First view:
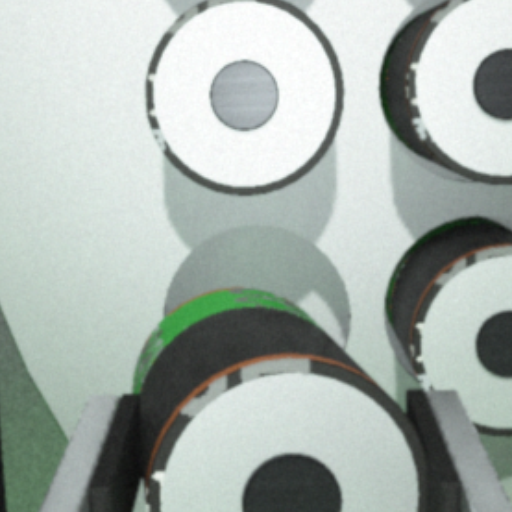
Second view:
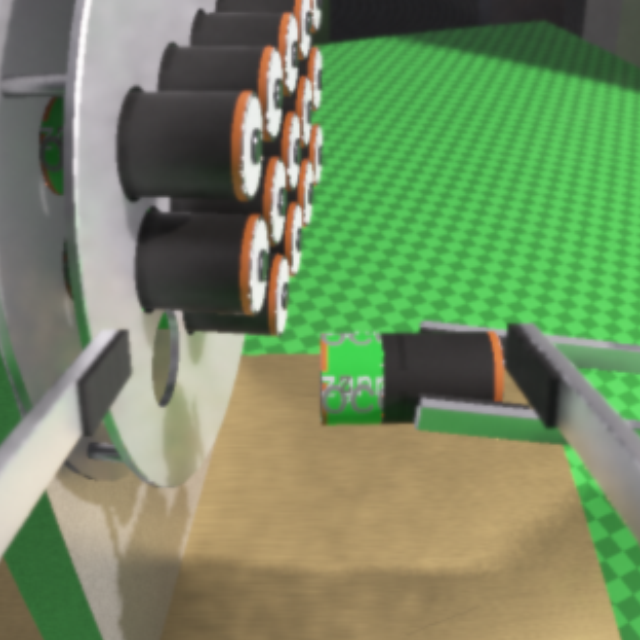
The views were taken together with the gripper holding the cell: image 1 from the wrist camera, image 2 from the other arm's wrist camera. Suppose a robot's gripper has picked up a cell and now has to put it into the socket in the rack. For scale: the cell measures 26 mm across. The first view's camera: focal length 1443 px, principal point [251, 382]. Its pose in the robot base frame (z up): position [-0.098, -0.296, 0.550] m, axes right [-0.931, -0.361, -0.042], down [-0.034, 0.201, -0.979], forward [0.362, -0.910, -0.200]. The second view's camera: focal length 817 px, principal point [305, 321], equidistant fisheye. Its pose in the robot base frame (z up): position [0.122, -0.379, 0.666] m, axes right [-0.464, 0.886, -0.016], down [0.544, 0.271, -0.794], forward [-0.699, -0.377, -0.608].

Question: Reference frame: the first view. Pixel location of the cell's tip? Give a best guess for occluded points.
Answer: [237, 391]
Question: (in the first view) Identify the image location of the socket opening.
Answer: [257, 318]
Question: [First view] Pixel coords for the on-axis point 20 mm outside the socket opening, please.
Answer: [255, 341]
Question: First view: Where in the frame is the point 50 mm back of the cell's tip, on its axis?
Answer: [290, 500]
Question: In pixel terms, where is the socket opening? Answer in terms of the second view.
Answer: [166, 358]
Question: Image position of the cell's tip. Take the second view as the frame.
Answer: [320, 379]
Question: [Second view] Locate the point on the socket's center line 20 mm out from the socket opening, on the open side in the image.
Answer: [233, 363]
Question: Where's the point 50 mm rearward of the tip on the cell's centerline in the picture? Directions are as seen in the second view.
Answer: [494, 376]
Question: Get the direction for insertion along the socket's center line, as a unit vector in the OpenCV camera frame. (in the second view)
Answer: [-0.99, -0.06, 0.11]
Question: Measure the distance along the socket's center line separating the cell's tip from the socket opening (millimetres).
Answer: 45 mm
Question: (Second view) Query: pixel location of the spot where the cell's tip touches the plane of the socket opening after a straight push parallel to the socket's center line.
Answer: [165, 367]
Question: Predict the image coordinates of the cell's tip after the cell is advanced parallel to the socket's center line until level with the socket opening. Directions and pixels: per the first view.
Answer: [243, 330]
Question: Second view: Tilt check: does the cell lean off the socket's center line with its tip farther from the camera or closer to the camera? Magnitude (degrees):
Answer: Closer, 5°
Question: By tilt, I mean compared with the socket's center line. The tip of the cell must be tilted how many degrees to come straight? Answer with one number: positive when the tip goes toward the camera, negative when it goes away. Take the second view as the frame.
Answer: -5°
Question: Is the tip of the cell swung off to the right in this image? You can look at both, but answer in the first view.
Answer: No.
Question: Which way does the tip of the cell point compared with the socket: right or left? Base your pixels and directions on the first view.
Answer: Left
